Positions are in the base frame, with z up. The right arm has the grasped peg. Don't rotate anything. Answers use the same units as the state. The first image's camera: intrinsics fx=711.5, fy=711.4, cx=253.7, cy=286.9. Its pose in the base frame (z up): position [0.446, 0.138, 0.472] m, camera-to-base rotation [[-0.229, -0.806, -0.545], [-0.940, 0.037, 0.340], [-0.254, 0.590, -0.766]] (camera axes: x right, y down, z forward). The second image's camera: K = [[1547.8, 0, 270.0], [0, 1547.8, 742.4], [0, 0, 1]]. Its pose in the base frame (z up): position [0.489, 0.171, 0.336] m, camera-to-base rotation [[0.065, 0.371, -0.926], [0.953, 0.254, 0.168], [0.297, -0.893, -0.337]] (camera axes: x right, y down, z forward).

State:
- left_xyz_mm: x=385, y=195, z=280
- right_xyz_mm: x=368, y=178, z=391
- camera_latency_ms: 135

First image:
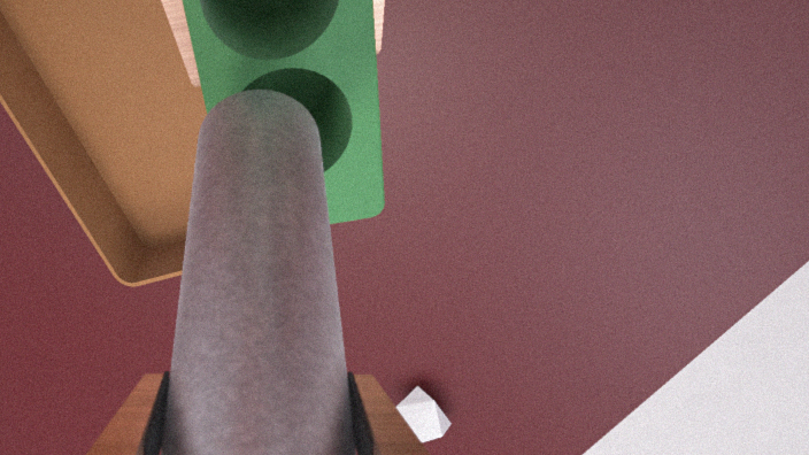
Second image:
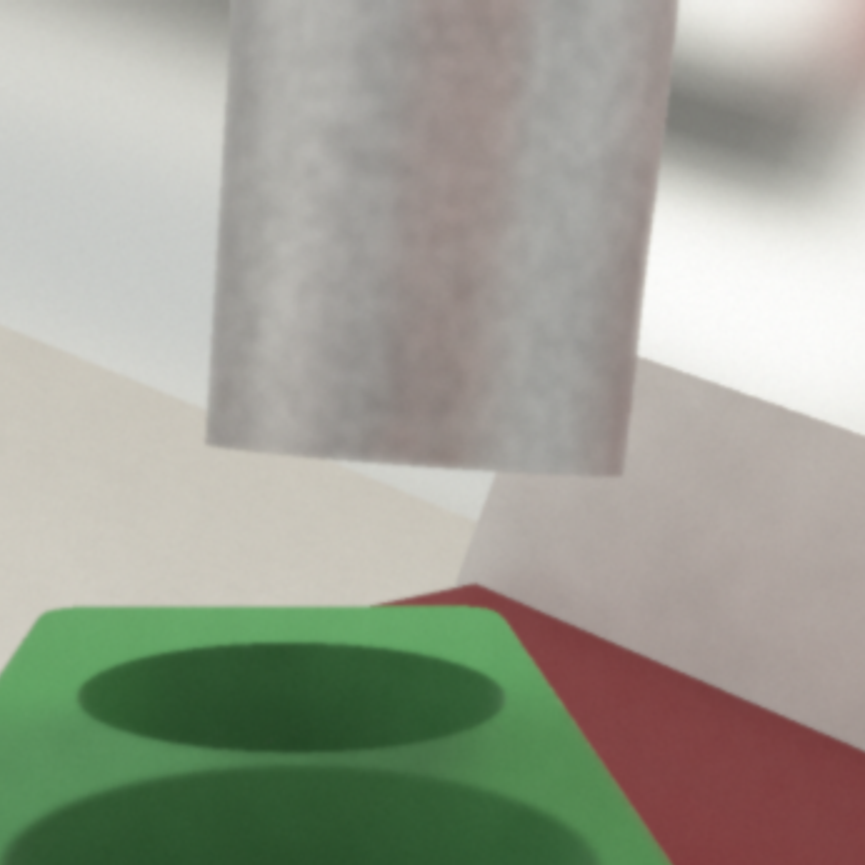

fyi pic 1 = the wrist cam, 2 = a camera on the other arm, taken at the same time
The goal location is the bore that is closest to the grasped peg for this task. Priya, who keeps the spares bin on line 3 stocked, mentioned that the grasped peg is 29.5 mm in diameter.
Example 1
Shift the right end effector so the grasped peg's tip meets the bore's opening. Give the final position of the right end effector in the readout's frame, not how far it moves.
x=363, y=176, z=370

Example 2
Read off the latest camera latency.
135 ms

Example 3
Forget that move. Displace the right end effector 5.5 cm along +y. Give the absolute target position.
x=368, y=233, z=391
